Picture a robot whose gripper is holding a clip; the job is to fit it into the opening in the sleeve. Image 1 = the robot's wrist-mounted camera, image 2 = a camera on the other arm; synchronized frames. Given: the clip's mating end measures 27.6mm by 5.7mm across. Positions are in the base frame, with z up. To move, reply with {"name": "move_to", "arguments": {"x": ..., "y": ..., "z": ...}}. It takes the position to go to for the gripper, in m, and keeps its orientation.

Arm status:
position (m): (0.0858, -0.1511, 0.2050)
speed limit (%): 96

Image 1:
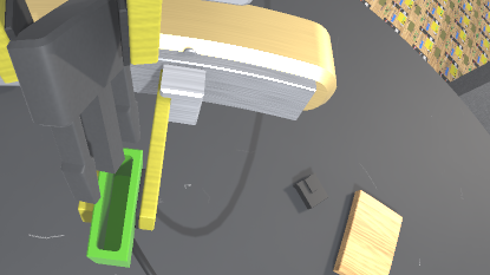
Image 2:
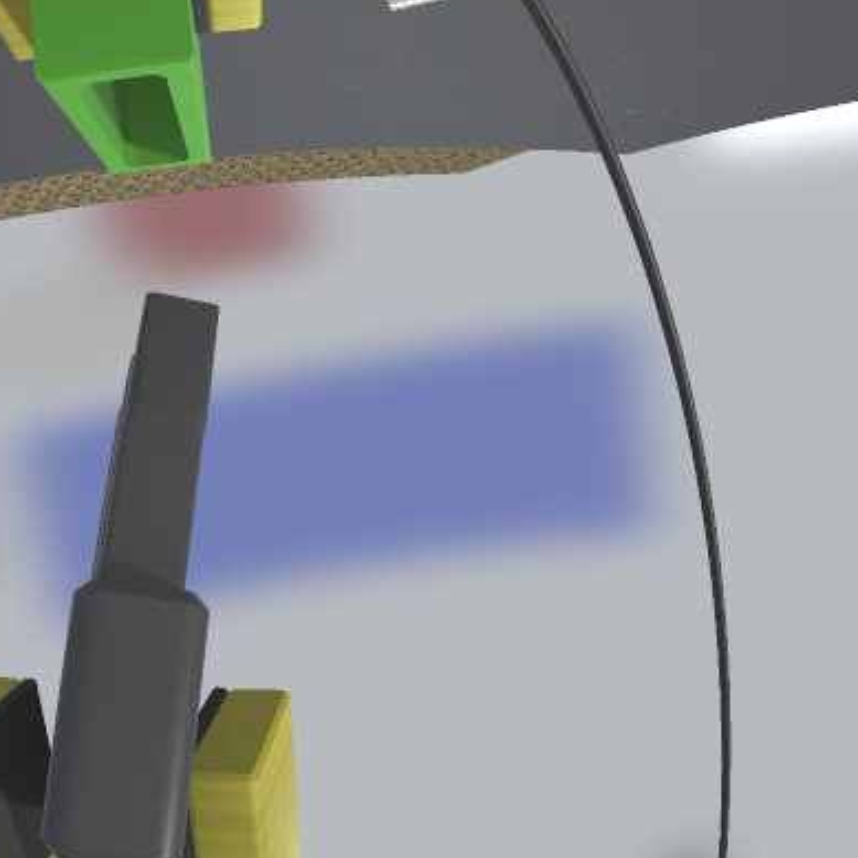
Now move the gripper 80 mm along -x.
{"name": "move_to", "arguments": {"x": 0.0058, "y": -0.1511, "z": 0.2050}}
